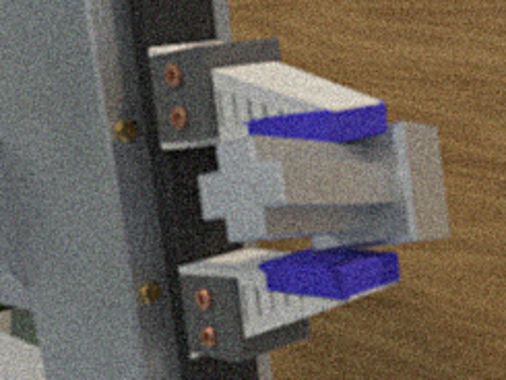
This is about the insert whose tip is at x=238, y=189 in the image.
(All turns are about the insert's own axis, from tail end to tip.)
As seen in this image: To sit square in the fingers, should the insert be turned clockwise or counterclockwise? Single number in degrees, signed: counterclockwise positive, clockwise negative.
-7
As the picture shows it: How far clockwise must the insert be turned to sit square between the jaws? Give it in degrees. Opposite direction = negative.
7
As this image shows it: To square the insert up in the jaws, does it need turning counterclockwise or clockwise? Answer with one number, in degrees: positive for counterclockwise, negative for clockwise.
-7
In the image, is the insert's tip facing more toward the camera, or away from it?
Toward
